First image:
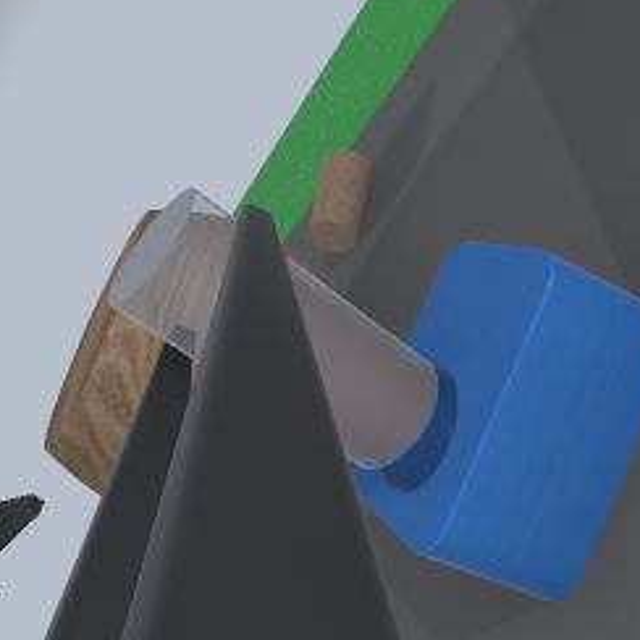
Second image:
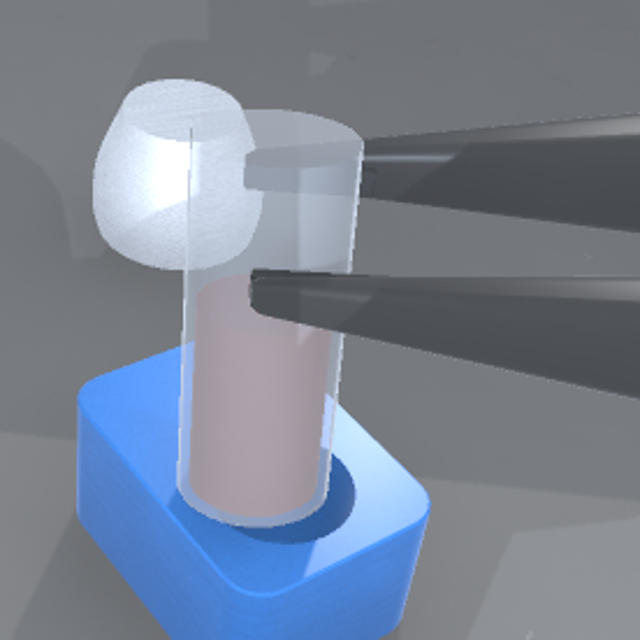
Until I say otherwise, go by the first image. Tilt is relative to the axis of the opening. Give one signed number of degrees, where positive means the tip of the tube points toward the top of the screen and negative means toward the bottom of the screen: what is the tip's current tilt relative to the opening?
-10
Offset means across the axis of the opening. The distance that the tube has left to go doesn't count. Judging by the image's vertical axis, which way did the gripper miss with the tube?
Up
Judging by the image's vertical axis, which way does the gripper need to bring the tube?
Down
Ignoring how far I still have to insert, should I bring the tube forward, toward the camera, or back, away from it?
I should bring it forward.
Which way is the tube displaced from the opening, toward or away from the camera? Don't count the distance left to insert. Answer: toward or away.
away
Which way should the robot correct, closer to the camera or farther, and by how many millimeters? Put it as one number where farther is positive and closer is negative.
-6.0 mm
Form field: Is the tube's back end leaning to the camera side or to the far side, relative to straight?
The back end leans 7° to the camera side.
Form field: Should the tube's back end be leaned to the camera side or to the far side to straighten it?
The back end should be leaned 7° to the far side.
